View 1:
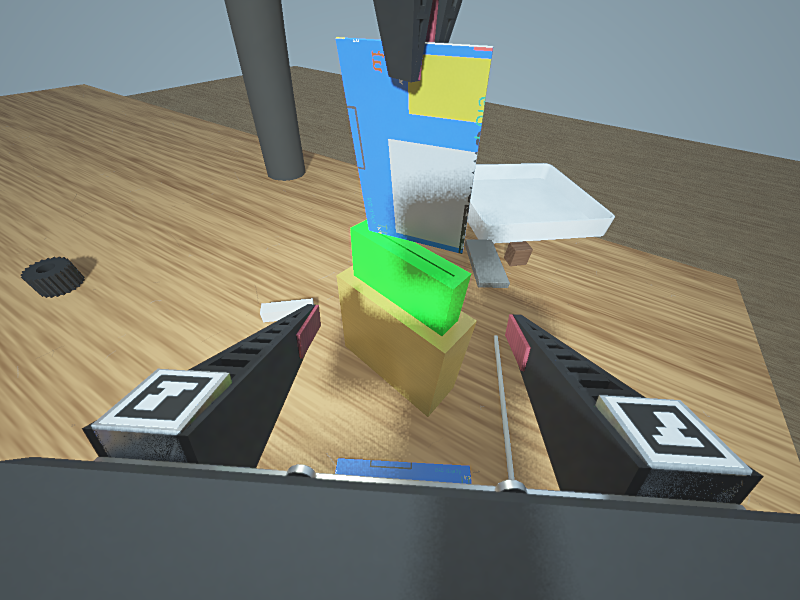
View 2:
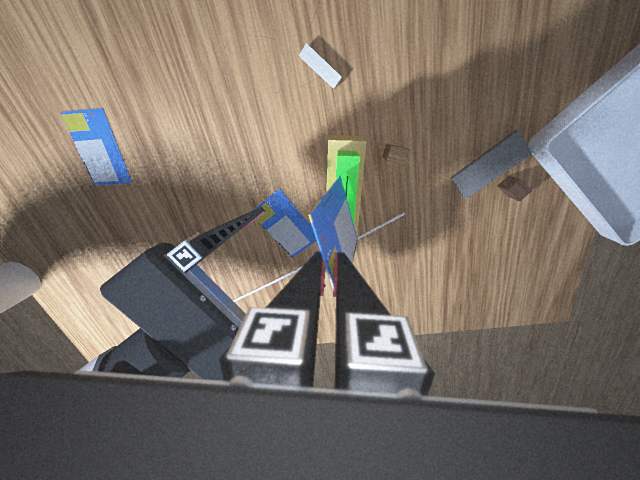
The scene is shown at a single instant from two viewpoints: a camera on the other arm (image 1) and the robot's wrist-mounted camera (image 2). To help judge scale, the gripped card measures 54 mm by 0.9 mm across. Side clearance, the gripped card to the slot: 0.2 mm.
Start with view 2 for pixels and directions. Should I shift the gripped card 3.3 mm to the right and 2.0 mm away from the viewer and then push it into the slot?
No. That move goes the wrong way. Tilt the gripped card's rear end 10 degrees to the right, pivoting on its tip. Roll it 19 degrees clockwise, as seen from its rear end. Shift the gripped card 3.3 mm to the left and 2.0 mm away from the viewer. Then push it straight in.
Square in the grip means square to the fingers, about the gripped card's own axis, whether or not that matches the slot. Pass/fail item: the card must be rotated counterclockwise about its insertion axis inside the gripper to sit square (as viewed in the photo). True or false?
False
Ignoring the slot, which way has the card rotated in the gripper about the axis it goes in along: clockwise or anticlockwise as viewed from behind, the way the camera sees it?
anticlockwise
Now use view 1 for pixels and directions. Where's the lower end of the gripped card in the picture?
(413, 241)
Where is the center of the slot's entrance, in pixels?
(413, 252)
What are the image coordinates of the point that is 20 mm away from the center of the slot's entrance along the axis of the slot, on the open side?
(416, 220)
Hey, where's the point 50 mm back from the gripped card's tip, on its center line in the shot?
(411, 151)
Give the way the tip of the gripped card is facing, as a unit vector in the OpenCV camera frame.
[0.05, 0.61, 0.79]
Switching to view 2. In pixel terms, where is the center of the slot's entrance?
(345, 210)
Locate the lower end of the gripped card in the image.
(349, 209)
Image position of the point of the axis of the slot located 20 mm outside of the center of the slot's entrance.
(345, 219)
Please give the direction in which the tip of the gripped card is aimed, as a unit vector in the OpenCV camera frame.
[0.23, -0.43, 0.87]
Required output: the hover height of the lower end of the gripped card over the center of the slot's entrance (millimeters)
4.5 mm
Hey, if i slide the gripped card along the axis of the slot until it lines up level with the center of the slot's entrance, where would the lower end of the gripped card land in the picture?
(348, 207)
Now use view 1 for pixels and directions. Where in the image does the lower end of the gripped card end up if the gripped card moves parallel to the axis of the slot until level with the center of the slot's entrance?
(413, 248)
